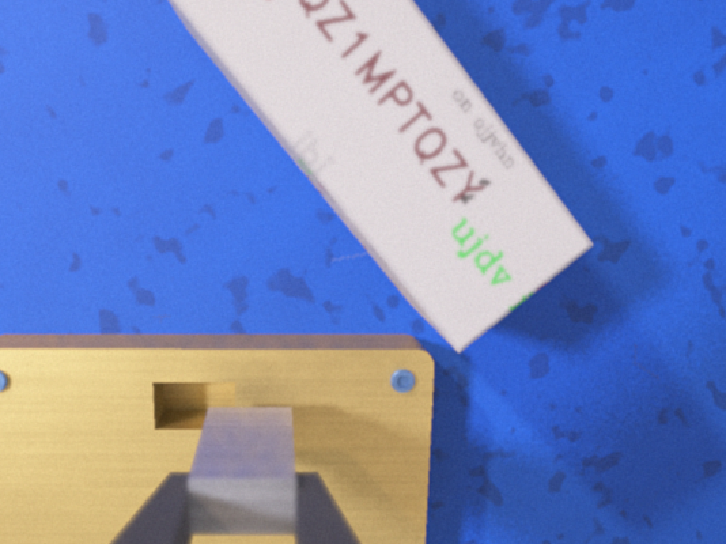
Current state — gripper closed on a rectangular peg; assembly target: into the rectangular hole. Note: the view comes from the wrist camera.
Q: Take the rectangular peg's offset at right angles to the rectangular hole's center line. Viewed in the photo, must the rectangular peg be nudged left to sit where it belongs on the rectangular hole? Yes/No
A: Yes
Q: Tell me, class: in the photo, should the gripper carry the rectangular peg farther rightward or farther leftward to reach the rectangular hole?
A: It should carry it farther leftward.
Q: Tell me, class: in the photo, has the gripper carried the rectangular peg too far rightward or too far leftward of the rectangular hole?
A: It has carried it too far rightward.
